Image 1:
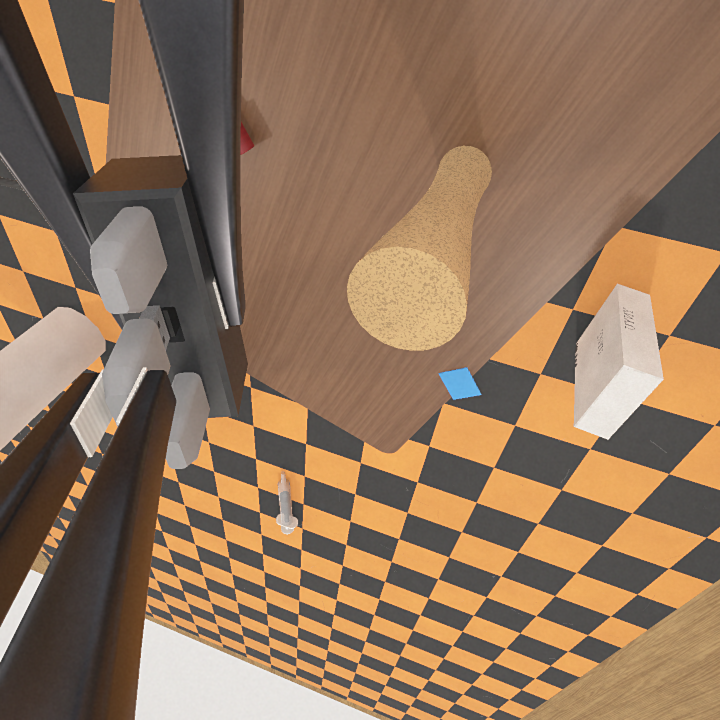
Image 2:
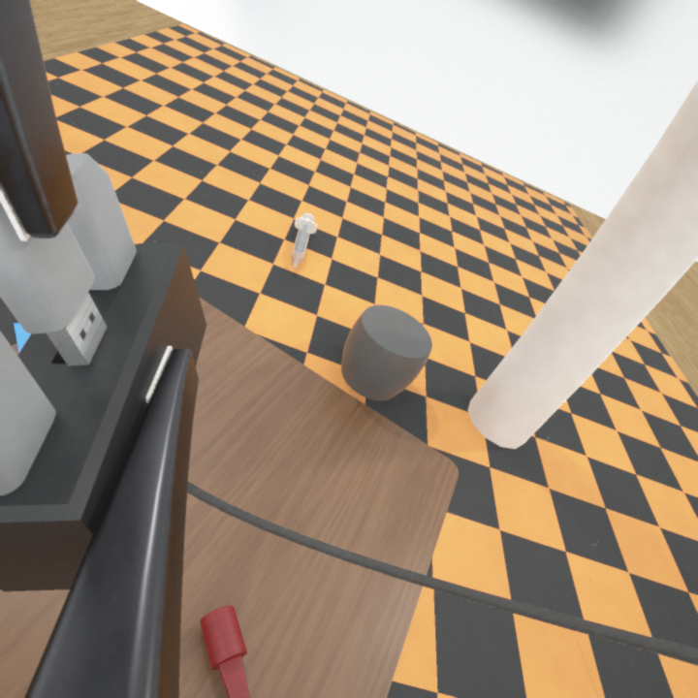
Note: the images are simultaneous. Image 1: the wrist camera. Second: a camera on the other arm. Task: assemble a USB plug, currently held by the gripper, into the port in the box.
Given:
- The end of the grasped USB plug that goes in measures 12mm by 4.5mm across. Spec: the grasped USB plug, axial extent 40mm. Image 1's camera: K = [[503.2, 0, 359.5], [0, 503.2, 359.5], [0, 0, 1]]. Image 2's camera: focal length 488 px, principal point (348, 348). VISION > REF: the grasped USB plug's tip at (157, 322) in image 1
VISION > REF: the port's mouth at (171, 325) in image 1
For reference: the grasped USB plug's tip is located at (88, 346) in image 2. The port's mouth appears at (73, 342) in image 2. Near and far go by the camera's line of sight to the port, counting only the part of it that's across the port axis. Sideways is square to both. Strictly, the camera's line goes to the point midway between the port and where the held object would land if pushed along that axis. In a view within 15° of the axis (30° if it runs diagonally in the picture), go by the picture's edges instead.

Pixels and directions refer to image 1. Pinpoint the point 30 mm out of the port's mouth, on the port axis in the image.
(144, 390)

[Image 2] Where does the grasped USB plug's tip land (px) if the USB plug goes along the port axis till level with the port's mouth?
(89, 346)

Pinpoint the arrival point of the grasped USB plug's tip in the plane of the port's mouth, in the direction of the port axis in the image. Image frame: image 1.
(157, 322)

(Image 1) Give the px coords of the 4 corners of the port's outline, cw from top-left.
(156, 307), (174, 306), (185, 341), (168, 342)

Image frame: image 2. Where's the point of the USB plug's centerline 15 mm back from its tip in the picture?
(55, 291)

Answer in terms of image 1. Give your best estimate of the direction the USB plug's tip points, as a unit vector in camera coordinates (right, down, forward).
[-0.11, -0.61, 0.79]

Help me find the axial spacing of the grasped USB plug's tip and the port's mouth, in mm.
0.3

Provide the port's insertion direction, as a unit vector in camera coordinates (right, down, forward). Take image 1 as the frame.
[-0.06, -0.61, 0.79]

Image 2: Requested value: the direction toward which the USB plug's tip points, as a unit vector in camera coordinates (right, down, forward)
[0.05, 0.71, 0.70]

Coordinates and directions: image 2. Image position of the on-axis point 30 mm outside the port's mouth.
(5, 220)

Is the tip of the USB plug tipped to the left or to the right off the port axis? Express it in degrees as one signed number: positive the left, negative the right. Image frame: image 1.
2

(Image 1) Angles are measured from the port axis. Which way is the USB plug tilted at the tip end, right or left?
Left

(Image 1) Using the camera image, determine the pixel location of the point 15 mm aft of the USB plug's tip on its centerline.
(146, 352)

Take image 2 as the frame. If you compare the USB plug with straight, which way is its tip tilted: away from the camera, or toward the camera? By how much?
Toward the camera, 2 degrees

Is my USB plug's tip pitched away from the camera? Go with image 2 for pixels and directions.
No.
